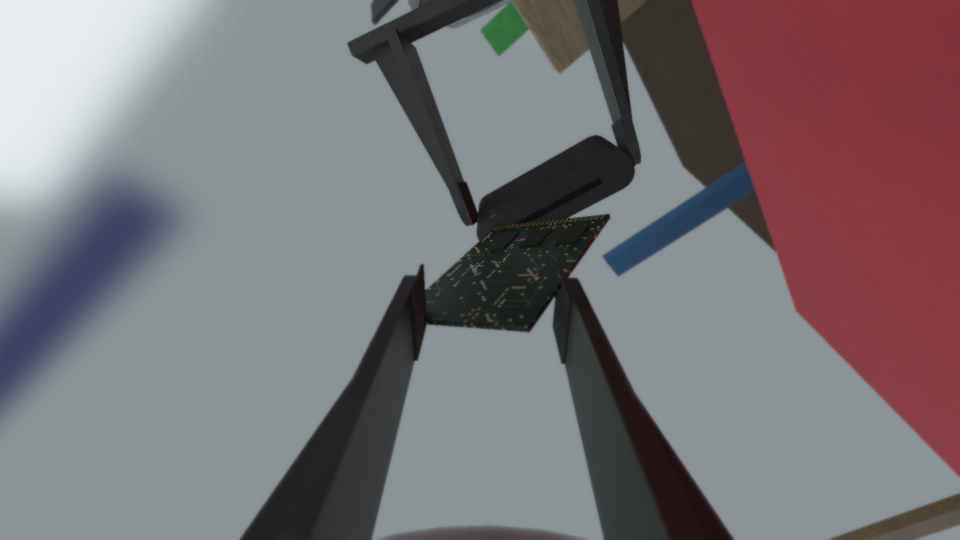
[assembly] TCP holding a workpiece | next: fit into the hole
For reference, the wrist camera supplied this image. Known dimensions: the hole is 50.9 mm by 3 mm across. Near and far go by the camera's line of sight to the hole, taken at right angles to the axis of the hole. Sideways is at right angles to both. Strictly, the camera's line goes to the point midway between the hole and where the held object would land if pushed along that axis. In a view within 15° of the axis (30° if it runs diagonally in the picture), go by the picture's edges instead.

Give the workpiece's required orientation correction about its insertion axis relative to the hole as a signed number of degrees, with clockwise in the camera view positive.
-11°
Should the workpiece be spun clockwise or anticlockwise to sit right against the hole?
anticlockwise
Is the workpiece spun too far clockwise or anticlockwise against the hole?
clockwise
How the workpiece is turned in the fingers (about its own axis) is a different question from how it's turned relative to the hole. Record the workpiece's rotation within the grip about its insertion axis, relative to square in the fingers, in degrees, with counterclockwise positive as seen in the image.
+23°
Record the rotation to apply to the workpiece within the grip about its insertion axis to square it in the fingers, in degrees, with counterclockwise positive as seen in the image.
-23°
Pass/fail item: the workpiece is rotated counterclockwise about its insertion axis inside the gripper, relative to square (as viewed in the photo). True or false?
True
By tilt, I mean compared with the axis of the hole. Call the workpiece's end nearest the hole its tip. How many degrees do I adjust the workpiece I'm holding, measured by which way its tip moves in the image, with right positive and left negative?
-31°
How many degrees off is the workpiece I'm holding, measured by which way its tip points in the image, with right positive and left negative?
31°
